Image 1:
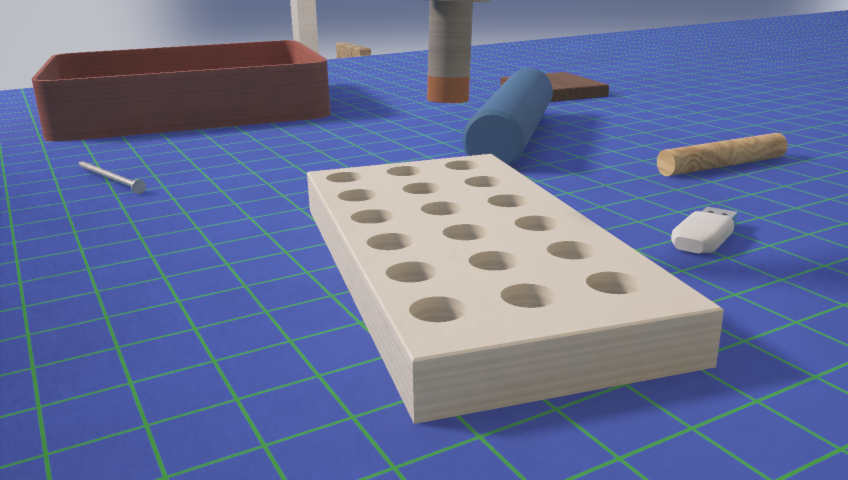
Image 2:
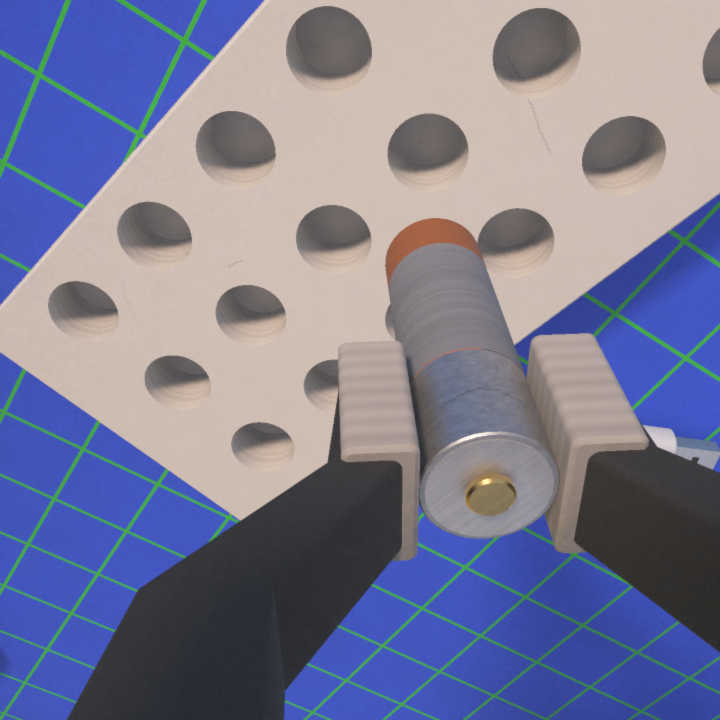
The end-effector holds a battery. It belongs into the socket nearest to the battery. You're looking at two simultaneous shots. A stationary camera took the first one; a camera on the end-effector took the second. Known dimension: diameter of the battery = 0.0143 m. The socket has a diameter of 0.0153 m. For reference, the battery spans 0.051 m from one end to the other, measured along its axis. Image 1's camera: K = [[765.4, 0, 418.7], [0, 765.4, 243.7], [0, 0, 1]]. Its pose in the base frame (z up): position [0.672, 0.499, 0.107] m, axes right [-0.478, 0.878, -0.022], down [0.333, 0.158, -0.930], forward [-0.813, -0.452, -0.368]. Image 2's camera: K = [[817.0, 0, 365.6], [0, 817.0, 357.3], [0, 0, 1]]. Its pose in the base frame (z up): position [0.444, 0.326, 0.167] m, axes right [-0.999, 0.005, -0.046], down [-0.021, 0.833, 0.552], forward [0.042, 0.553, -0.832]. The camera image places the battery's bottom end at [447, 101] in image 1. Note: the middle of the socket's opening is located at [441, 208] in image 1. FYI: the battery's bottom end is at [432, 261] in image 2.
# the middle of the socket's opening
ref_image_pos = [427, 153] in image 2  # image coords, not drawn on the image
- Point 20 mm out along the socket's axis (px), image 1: [441, 154]
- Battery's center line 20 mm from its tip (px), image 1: [450, 40]
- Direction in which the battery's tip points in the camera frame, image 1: [-0.02, 0.96, 0.29]
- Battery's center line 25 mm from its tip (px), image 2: [455, 352]
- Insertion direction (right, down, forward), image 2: [0.05, -0.55, 0.83]
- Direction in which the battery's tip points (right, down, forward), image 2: [-0.05, -0.55, 0.83]
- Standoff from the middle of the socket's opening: 0.039 m
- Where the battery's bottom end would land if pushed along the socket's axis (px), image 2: [428, 168]
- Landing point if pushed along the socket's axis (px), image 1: [448, 209]
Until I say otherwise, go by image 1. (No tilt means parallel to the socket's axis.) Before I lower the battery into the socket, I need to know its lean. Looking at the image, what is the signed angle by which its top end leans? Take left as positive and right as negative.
-2°
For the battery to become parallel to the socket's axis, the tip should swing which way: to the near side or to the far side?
Far side
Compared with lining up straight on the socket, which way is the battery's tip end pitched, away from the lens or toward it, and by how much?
Toward the lens, 5°
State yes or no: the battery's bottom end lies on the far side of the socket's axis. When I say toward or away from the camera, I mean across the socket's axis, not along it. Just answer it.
No
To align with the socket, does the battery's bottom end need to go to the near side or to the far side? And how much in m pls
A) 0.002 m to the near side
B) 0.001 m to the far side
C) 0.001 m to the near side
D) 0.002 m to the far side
B
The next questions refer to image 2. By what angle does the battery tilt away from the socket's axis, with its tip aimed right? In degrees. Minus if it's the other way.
-5
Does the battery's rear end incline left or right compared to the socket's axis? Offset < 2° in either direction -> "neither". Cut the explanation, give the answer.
Right
